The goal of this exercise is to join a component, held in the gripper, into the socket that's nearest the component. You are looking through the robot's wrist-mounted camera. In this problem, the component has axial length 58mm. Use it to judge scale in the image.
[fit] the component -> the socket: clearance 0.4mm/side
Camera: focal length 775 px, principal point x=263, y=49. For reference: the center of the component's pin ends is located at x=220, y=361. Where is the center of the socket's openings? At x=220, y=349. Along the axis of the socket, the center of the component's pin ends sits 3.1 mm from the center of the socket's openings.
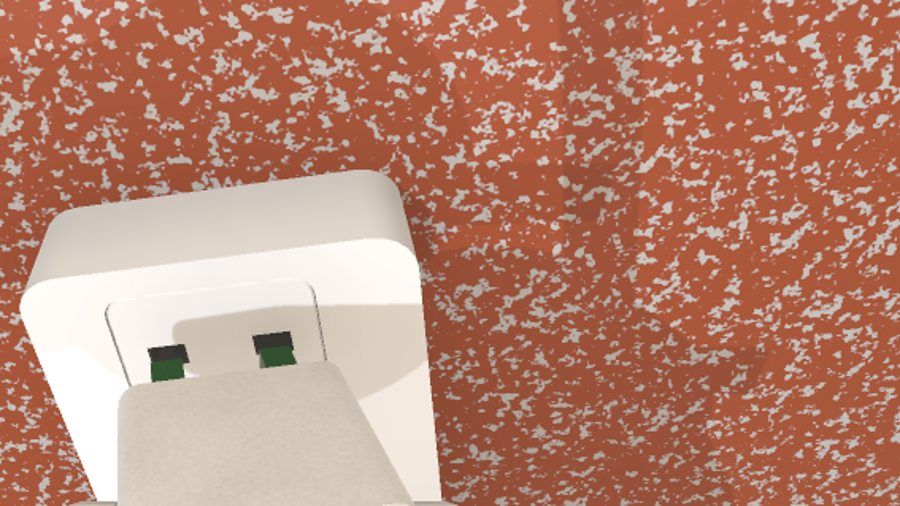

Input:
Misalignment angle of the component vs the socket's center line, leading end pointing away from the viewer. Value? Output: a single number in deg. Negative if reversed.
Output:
22

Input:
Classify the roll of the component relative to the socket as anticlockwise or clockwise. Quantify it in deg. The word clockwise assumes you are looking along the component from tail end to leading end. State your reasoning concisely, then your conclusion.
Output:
Across its leading end, its midline runs from x=150, y=370 to x=288, y=353
Matched to the socket, that would run from x=152, y=381 to x=287, y=342
So it's rolled about 9° clockwise
Answer: 9° clockwise

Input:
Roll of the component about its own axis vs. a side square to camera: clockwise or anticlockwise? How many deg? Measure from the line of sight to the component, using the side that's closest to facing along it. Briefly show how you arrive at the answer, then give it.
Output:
Across its leading end, its midline runs from x=150, y=370 to x=288, y=353
Square to the camera, that would run from x=152, y=383 to x=287, y=340
So it's rolled about 11° clockwise
Answer: 11° clockwise

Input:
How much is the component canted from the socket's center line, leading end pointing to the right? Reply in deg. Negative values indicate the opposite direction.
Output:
-9
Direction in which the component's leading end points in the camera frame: [-0.18, -0.09, 0.98]
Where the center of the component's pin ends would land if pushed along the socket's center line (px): x=221, y=349
